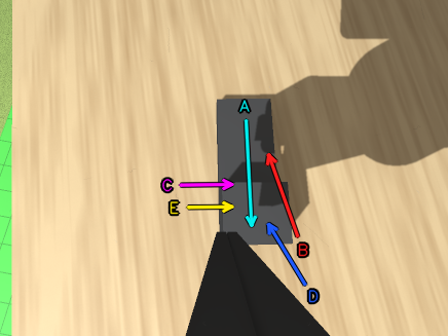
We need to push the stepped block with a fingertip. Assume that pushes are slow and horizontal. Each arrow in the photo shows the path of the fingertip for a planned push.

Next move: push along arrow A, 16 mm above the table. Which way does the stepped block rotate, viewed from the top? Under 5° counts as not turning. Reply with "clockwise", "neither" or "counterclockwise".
neither
